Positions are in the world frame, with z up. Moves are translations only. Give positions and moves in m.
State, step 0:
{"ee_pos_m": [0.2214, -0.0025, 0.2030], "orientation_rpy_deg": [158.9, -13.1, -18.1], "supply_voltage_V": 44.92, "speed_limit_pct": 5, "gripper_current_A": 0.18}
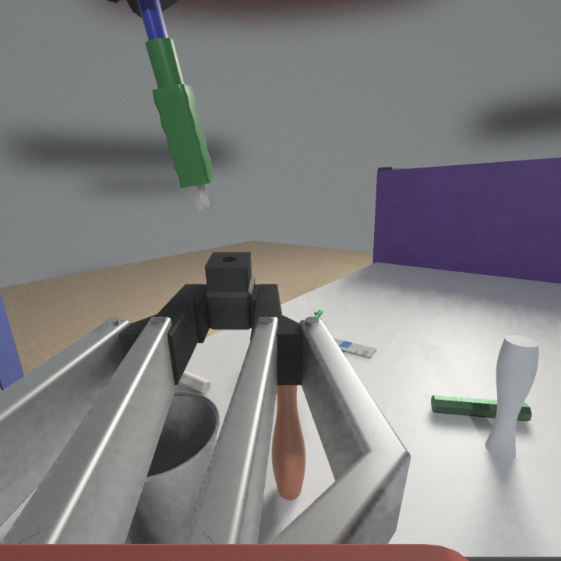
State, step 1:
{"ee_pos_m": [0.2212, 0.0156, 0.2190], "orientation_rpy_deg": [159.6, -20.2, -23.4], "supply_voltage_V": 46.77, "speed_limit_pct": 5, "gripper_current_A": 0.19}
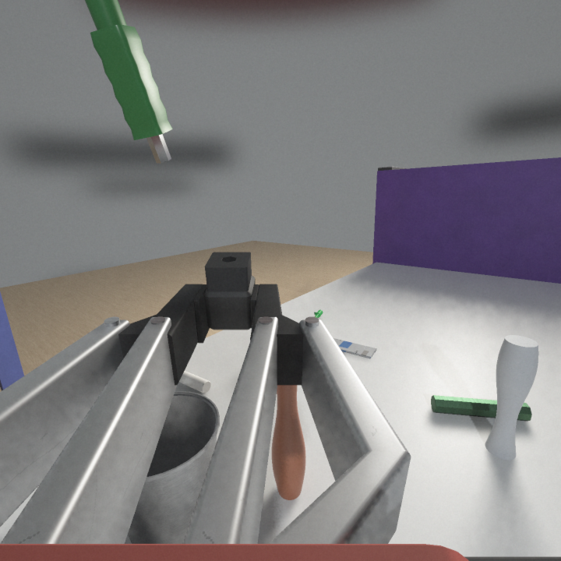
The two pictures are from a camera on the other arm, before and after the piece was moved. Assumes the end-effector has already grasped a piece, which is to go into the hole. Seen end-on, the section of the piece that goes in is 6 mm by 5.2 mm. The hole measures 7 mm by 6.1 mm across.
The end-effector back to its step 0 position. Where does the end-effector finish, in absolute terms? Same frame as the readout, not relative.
[0.2214, -0.0025, 0.2030]
